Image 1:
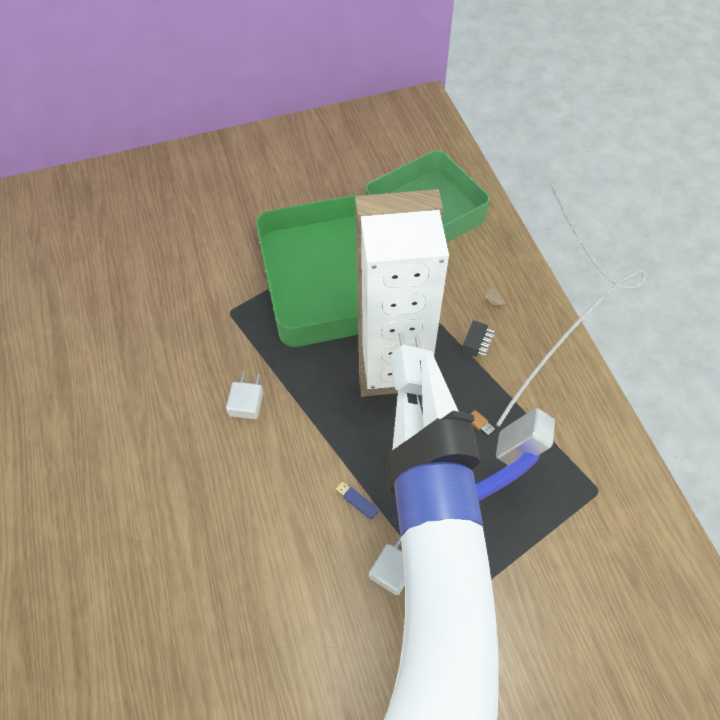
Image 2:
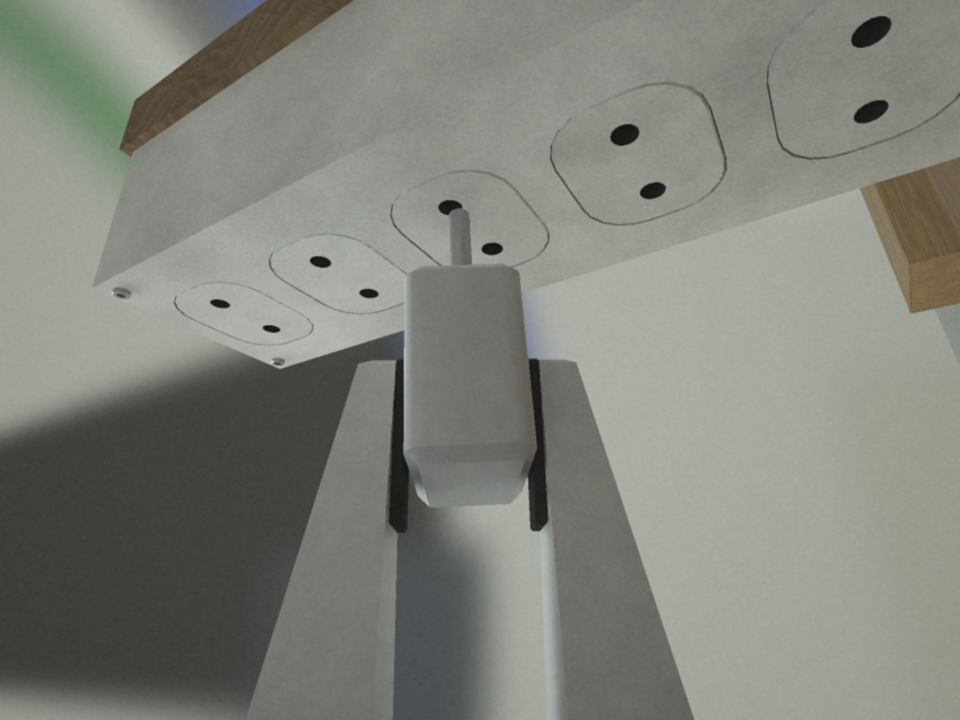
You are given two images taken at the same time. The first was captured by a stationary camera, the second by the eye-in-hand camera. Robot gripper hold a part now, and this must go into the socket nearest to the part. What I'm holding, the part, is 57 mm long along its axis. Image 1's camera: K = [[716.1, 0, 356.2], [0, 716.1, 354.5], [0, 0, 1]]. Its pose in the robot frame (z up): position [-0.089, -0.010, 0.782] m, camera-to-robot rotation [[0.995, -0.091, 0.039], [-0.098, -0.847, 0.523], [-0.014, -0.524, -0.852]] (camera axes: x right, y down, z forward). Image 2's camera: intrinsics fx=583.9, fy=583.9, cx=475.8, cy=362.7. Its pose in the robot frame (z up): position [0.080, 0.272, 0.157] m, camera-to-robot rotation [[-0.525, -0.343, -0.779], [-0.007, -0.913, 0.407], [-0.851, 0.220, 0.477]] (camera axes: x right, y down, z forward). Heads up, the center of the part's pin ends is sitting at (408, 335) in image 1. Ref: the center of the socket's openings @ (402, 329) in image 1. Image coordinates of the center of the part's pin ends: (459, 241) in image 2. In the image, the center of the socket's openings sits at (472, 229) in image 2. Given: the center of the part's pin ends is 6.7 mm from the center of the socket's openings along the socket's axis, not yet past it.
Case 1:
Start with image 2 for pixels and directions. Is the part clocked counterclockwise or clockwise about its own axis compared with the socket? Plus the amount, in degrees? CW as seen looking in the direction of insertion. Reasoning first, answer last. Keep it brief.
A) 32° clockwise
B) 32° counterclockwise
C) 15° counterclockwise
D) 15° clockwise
Across its tip, its midline runs from (450, 241) to (468, 241)
Matched to the socket, that would run from (452, 244) to (467, 238)
So it's rolled about 32° clockwise
Answer: A
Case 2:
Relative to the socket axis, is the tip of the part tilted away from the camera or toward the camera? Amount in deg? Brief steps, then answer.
If it were straight, the part would be seen about 54° from end-on
It's seen about 52° from end-on
Its tail end leans 54 - 52 = 2° toward the camera, so its tip points away from the camera
Answer: away, 2°
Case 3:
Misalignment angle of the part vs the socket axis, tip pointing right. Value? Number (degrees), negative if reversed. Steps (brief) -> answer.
Tip at (459, 241)
50 mm back along its center line: (469, 451)
If it were straight, that would be at (458, 453)
The difference has a component of 10.6 px right
At about 5.17 px/mm, that's 10.6 / 5.17 = 2.1 mm
Its tail end leans asin(2.1 / 50) = 2° that way, so its tip points left
Answer: -2
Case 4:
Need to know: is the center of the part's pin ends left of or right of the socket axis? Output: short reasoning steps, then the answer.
Tip at (459, 241), socket at (472, 229)
Gap along the axis ≈ 6.7 mm
Pushed straight in, it lands at (459, 217)
Its miss has a component of 12.5 px left
Scale that way ≈ 4.2 px/mm
Offset = 12.5 / 4.2 = 3.0 mm
Answer: left
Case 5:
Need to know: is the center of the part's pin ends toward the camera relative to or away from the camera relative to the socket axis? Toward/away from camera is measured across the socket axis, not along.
toward
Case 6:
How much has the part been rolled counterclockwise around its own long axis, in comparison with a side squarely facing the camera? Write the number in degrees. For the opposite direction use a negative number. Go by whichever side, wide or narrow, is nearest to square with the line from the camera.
-1
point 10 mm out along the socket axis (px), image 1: (403, 338)
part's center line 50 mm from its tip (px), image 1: (416, 382)
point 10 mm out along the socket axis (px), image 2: (472, 264)
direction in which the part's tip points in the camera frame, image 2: [-0.05, -0.90, 0.44]
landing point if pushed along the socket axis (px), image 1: (407, 329)
